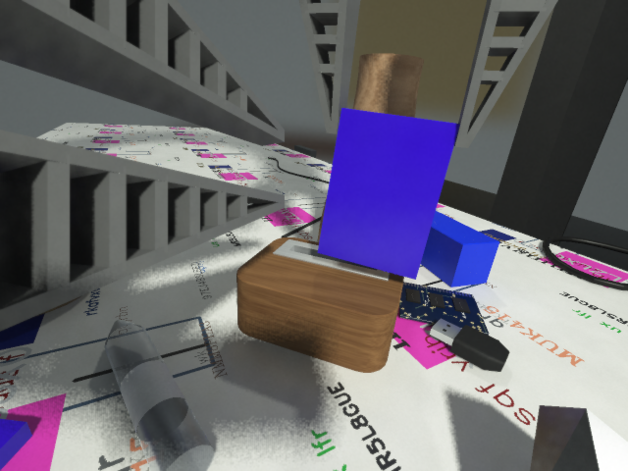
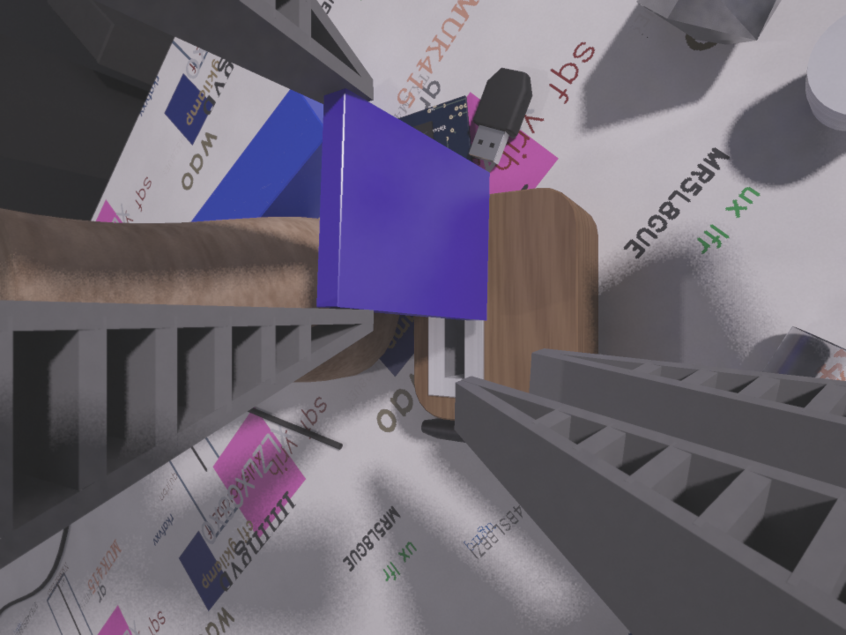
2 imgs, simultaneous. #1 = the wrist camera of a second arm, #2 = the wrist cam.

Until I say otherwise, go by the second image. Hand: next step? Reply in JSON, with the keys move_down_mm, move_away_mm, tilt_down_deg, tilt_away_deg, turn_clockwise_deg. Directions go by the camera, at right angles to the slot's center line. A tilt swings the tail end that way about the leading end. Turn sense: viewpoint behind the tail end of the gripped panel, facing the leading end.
{"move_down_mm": 21.5, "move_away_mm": 8.9, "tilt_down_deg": 2, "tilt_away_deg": -5, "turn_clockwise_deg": 0}
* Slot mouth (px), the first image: [333, 256]
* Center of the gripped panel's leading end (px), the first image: [365, 263]
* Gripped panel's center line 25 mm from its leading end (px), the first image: [376, 214]
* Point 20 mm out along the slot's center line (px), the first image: [336, 222]
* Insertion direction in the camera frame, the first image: [-0.08, 0.92, 0.38]
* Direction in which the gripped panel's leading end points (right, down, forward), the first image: [-0.15, 0.94, 0.32]
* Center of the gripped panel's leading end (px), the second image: [479, 247]
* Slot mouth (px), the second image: [454, 307]
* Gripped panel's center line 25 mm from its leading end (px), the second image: [437, 233]
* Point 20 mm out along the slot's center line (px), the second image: [426, 306]
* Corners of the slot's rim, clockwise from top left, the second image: [444, 238], [465, 236], [465, 379], [444, 377]
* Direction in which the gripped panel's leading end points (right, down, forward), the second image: [0.57, 0.05, 0.82]
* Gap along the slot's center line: 6.6 mm
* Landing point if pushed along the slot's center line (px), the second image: [487, 249]
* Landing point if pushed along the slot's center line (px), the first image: [363, 275]
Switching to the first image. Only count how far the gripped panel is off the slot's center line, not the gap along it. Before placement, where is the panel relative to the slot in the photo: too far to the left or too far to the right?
It's too far to the right.
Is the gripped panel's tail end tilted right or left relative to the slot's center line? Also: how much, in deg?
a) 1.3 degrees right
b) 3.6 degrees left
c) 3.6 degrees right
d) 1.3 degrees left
c
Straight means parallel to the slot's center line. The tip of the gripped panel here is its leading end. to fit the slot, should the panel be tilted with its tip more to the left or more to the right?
right
